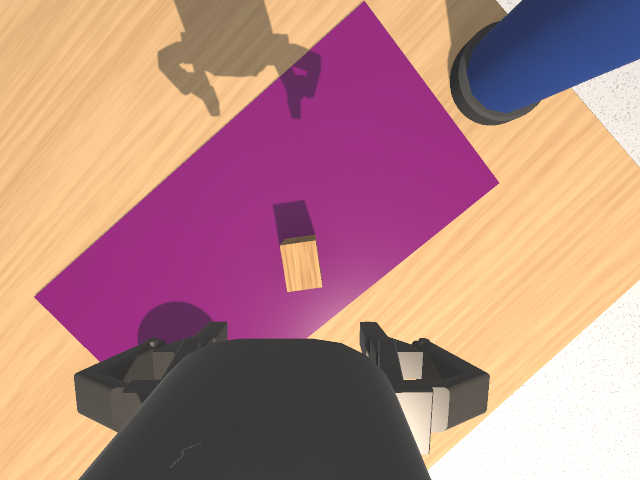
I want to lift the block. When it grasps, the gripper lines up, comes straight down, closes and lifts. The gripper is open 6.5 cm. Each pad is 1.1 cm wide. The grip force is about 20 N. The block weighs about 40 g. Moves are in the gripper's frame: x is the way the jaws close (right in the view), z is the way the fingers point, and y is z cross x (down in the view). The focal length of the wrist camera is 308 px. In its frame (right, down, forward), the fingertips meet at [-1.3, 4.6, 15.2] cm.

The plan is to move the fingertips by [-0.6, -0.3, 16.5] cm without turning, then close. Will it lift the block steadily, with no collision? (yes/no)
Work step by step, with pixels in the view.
Open fingertips: [267, 260] and [331, 260]
Their height above the table: 1.4 cm
Way in: clear.
The fingers overlap it by 3.2 cm from their tips.
Width at the pads: 3.4 cm
Once gripped, the pads press on it about 5° from head-on.
Weight: about 40 g
Center of mass: [302, 261], 0.1 cm horizontally from the middle of where it's gripped
The pads can hold that.
Answer: yes

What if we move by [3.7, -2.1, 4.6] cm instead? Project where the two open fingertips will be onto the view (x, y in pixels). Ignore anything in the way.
[305, 269] and [407, 270]

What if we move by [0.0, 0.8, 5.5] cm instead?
[251, 307] and [347, 308]
